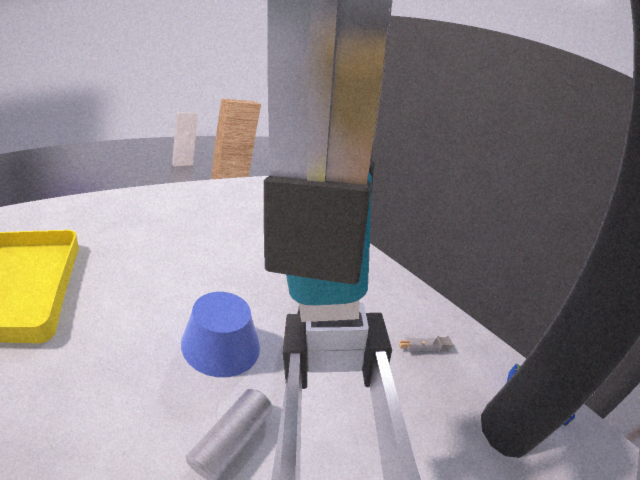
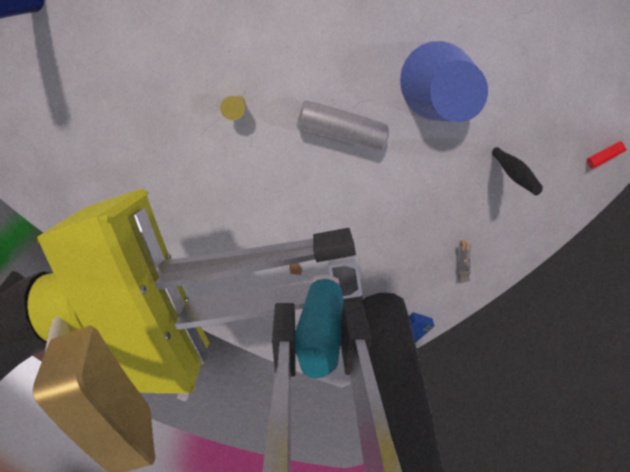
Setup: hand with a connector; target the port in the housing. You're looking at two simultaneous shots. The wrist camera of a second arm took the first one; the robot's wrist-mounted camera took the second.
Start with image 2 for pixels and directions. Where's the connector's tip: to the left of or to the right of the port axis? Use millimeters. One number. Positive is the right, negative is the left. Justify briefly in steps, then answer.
Leading end at (329, 290), port at (345, 281)
Gap along the axis ≈ 10.8 mm
Pushed straight in, it lands at (329, 278)
Its miss has a component of 16.6 px to the left
Scale that way ≈ 1.95 px/mm
Offset = 16.6 / 1.95 = 8.5 mm
Answer: -8.5
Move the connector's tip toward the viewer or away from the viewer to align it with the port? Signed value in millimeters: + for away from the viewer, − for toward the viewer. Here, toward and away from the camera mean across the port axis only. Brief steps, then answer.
Image 2: leading end at (329, 290), port at (345, 281)
Image 1: leading end at (329, 308), port at (336, 316)
Let g be the gap along the axis, d the offset away from image 2's camera, and s the offset to the right in image 2
s ≈ -8.5 mm
In image 2 it looks 3.7 mm out along the axis: 0.54 g + 0.84 d + 0.04 s = 3.7
In image 1 it looks 2.4 mm out along the axis: 0.74 g - 0.01 d + 0.67 s = 2.4
Solving: g = 10.9 mm, d = -2.2 mm
Answer: 2.2
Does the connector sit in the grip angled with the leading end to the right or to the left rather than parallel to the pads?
right
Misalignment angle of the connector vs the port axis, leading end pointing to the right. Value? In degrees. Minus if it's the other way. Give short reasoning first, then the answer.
Leading end at (329, 290)
50 mm back along its center line: (313, 363)
If it were straight, that would be at (329, 369)
The difference has a component of 15.7 px to the left
At about 2.85 px/mm, that's 15.7 / 2.85 = 5.5 mm
Its rear end leans asin(5.5 / 50) = 6° that way, so its leading end points to the right
Answer: 6
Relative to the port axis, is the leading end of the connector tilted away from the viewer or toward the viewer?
away
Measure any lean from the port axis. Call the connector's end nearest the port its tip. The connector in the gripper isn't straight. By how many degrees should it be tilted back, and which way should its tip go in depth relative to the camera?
3°, tip toward the camera
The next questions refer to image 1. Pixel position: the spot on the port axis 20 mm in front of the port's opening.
(338, 269)
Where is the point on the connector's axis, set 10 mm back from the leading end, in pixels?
(328, 285)
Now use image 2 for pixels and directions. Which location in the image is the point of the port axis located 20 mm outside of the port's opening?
(347, 304)
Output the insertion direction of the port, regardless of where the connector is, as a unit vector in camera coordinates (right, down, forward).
[0.03, -0.41, 0.91]
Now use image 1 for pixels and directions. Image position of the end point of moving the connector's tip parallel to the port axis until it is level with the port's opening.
(328, 332)
